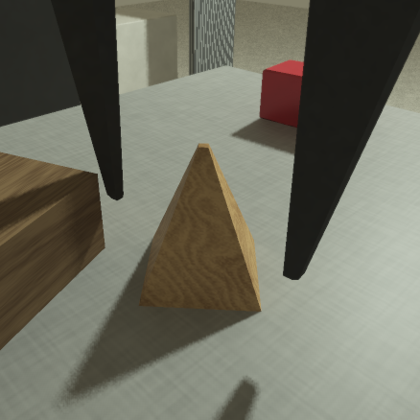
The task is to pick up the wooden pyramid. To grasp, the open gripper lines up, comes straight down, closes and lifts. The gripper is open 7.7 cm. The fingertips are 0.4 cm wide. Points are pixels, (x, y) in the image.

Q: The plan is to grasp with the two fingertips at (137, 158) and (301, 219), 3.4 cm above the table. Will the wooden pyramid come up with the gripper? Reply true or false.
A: false
